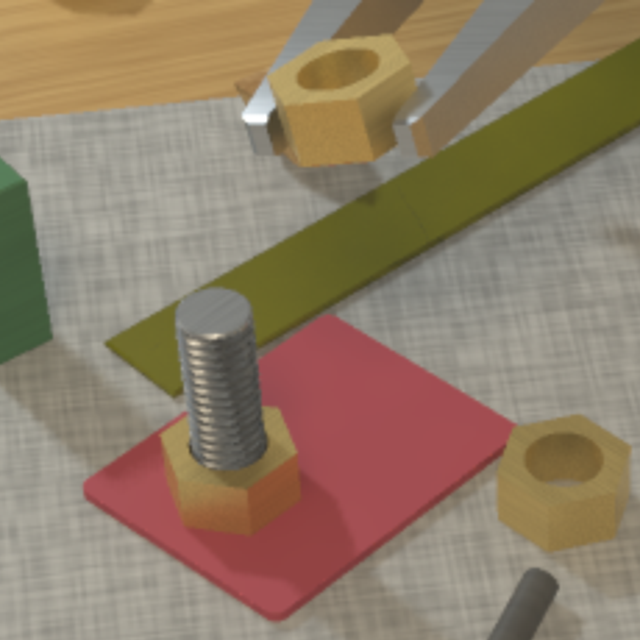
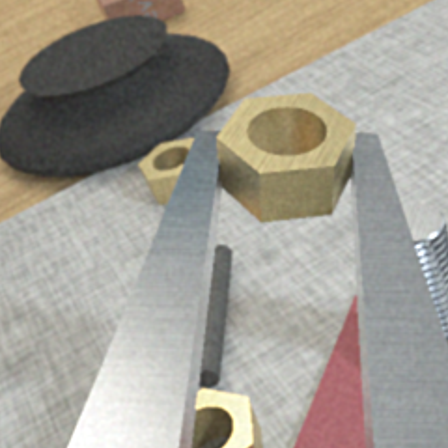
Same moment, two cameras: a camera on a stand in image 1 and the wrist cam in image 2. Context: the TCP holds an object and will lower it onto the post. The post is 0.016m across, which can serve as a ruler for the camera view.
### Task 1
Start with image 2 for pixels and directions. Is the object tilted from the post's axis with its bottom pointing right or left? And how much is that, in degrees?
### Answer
14.1 deg left

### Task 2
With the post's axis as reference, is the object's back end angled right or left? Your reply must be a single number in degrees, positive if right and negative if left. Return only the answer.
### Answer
14.1

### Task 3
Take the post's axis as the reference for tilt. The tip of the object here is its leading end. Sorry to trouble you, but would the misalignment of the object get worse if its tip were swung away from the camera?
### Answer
Yes

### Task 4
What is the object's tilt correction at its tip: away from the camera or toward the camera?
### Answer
The tip needs 6.3° toward the camera.

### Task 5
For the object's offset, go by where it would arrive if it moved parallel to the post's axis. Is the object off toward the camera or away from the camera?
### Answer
toward the camera
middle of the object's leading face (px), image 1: (356, 132)
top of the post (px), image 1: (213, 311)
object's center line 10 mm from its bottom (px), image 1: (342, 86)
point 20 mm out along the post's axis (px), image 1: (204, 232)
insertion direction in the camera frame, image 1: [-0.01, 0.66, 0.75]
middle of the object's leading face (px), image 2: (286, 179)
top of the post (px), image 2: (414, 221)
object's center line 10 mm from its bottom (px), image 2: (286, 143)
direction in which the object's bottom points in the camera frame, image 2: [0.00, 0.81, 0.59]
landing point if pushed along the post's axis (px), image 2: (324, 296)
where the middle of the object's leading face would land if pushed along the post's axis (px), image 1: (365, 275)

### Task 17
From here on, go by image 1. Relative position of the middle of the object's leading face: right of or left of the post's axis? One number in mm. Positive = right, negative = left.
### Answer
31

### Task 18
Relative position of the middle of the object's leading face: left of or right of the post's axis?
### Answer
right
